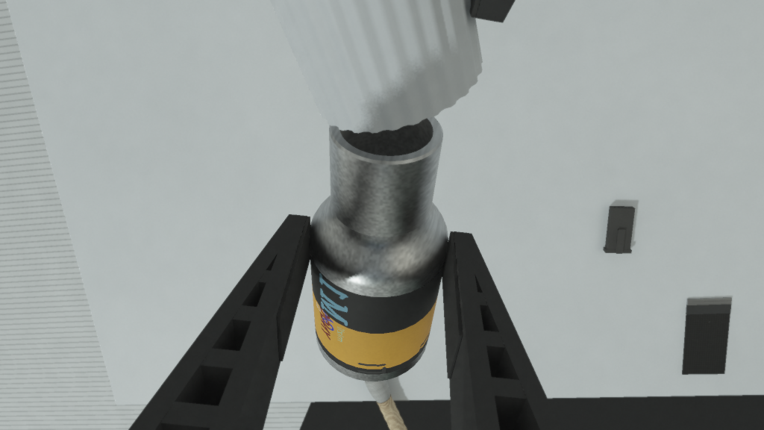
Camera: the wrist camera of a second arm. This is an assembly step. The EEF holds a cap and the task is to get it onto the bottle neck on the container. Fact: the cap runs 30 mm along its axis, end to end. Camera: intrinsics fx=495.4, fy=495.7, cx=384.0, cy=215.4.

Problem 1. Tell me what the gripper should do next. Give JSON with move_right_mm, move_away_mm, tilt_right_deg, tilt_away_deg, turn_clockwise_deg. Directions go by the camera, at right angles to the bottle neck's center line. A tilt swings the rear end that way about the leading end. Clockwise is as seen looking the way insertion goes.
{"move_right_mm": -1.4, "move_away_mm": 1.5, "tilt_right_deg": 19, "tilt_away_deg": 1, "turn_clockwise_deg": 0}
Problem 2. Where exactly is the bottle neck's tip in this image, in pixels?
(386, 127)
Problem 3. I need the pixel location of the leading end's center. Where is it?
(397, 80)
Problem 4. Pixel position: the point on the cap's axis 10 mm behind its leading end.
(382, 29)
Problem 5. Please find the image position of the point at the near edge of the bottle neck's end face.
(383, 160)
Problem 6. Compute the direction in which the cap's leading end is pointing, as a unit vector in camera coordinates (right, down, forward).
[0.28, 0.69, 0.67]
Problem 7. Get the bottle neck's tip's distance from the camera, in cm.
10.1 cm
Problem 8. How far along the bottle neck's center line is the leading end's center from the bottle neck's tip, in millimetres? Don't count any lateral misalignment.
11.3 mm
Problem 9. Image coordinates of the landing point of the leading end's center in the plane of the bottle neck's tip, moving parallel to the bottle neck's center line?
(393, 132)
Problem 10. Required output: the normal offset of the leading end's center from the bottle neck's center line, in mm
2.1 mm
